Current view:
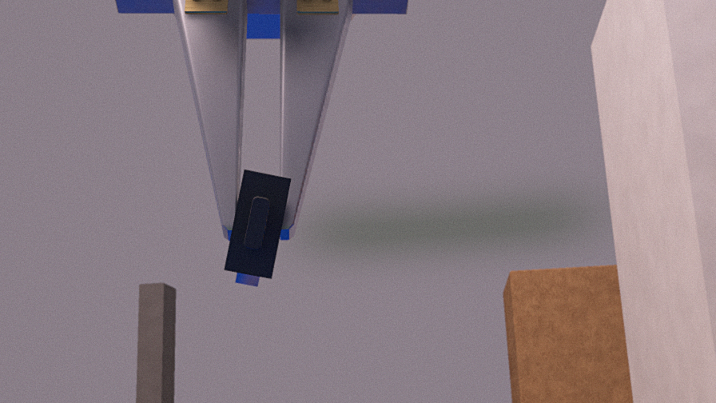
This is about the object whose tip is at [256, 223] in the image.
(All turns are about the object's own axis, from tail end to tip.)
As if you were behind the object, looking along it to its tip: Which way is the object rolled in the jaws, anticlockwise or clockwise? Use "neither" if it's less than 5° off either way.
anticlockwise
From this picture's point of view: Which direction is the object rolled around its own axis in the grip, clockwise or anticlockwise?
clockwise
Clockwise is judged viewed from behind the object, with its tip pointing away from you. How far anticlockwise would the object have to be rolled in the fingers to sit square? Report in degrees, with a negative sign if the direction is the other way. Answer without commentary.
-12
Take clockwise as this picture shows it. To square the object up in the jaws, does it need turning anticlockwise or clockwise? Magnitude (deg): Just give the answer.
12° anticlockwise
